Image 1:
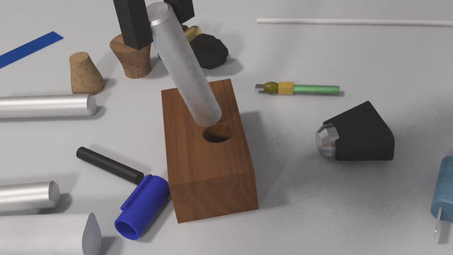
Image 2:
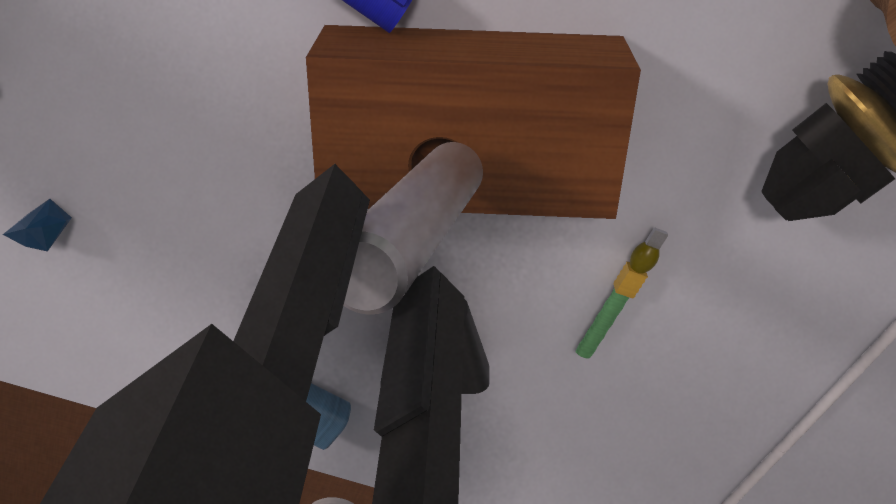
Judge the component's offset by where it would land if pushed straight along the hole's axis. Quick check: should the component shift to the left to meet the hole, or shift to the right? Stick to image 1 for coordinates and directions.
It should shift to the right.
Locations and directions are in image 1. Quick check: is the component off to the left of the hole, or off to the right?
It's off to the left.
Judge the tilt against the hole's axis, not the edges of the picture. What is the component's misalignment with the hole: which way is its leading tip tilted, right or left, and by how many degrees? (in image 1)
Right, 12 degrees
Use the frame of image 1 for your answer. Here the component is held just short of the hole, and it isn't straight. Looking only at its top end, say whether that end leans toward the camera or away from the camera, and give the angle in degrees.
Toward the camera, 11°
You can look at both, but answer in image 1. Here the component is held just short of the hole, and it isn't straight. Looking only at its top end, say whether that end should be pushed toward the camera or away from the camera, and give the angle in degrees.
Away from the camera, 11°
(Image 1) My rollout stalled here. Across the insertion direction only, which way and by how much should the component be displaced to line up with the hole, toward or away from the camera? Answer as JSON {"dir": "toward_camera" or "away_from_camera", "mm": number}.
{"dir": "toward_camera", "mm": 4.7}
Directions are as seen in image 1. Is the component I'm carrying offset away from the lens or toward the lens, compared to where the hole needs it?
It's offset away from the lens.
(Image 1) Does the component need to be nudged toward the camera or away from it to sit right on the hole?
Toward it
